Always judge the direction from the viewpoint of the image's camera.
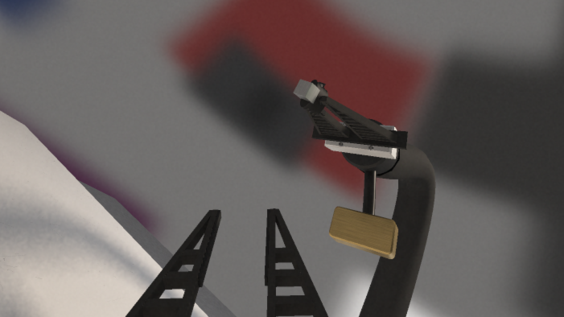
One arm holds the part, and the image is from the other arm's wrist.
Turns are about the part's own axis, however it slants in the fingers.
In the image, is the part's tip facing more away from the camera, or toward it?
Toward
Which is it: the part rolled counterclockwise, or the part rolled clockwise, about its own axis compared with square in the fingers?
Clockwise
